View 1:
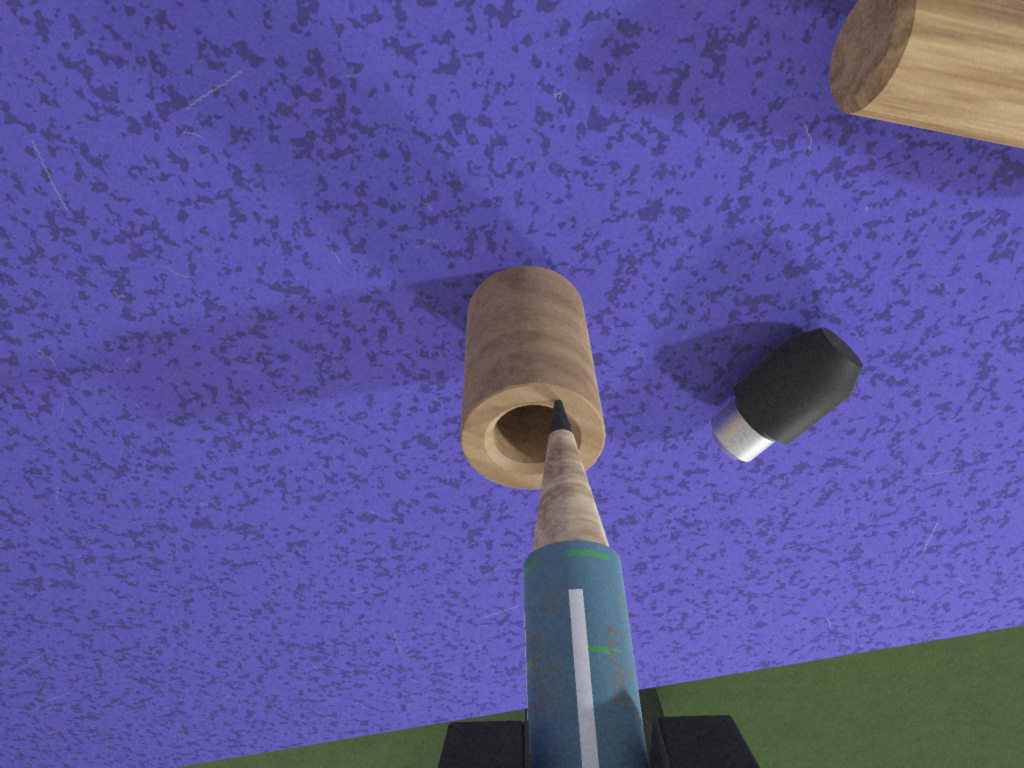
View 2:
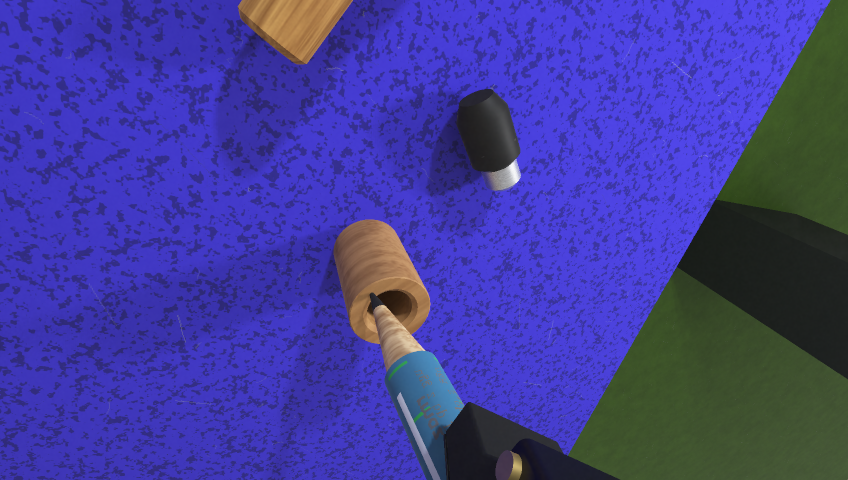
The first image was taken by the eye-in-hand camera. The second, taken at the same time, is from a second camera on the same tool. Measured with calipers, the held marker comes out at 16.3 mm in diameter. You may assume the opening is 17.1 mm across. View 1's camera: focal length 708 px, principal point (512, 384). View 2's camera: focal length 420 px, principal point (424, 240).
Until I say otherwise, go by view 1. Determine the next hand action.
Tilt the held marker's back end 7.9° toward the camera, pivoting on its leading end. Shift the held marker 0.006 m left and 0.010 m away from the camera. Then push it straight in.
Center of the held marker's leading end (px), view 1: (558, 402)
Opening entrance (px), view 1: (532, 440)
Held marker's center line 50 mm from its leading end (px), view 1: (578, 645)
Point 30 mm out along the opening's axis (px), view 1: (539, 556)
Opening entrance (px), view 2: (390, 312)
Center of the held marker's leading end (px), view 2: (371, 294)
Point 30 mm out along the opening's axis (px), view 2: (413, 371)
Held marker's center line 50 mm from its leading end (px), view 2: (431, 410)
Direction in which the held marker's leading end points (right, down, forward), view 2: [-0.41, -0.51, 0.76]
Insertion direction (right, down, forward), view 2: [-0.30, -0.47, 0.83]
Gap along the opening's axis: 0.000 m
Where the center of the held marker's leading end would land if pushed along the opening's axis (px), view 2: (371, 293)
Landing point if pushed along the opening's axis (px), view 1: (558, 401)
